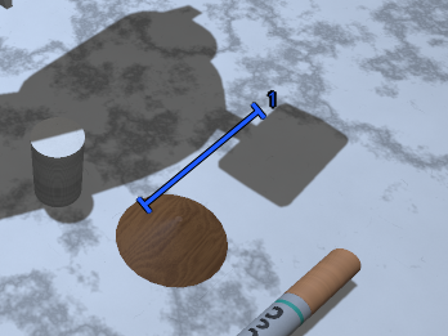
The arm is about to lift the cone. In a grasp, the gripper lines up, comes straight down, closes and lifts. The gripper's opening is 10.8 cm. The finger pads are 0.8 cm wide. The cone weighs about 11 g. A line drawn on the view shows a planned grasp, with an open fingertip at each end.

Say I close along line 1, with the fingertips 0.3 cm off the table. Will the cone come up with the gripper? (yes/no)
no
